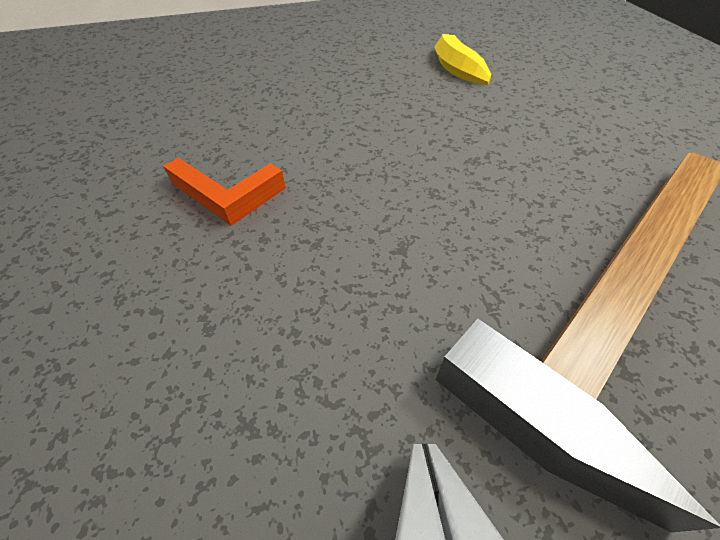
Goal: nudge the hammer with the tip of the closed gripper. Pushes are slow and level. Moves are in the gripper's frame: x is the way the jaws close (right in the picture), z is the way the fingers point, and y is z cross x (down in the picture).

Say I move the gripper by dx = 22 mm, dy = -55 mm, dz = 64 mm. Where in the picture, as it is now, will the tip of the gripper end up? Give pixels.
(446, 301)

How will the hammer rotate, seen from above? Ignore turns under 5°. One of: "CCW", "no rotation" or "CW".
CW
